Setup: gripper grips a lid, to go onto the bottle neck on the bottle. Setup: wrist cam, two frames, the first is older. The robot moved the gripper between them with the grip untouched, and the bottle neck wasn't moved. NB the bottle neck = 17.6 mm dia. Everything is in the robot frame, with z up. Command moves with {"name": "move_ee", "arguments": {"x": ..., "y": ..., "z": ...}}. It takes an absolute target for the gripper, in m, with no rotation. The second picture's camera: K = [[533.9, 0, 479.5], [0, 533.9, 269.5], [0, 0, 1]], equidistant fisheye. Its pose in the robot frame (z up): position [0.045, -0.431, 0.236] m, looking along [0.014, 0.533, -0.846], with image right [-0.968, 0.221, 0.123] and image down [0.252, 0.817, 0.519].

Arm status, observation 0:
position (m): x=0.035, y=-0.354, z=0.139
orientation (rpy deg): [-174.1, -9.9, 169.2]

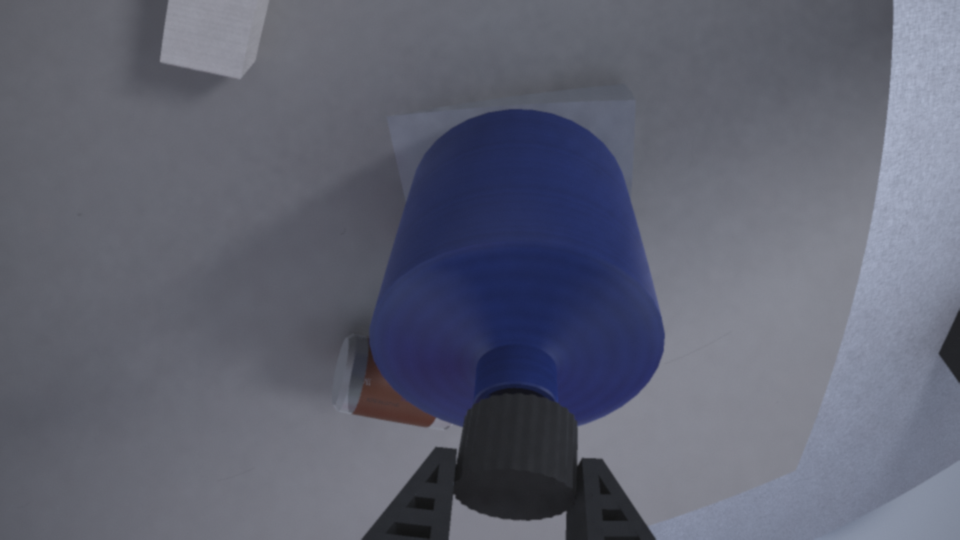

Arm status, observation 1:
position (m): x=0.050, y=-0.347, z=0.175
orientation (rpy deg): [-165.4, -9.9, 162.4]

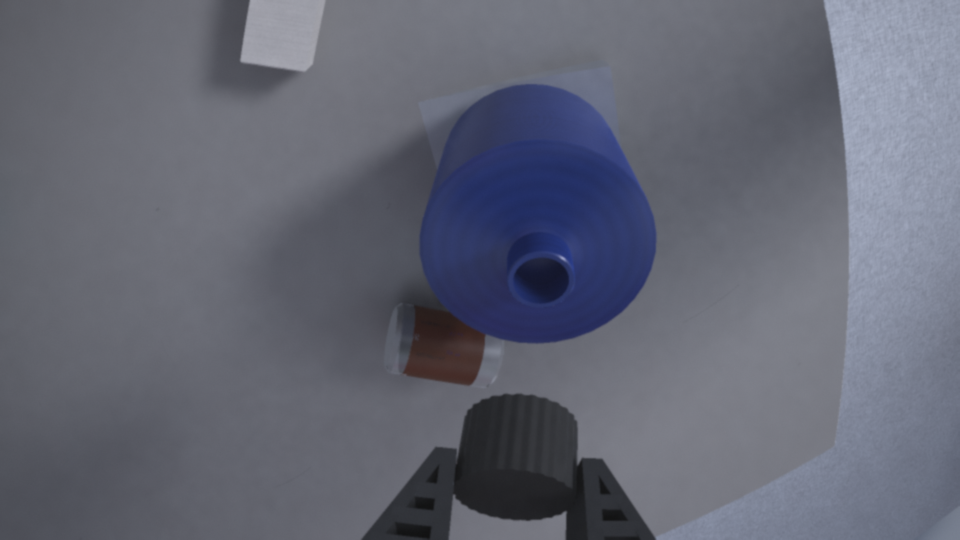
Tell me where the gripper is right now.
x=0.050, y=-0.347, z=0.175
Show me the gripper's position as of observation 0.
x=0.035, y=-0.354, z=0.139
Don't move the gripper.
{"name": "move_ee", "arguments": {"x": 0.050, "y": -0.347, "z": 0.175}}
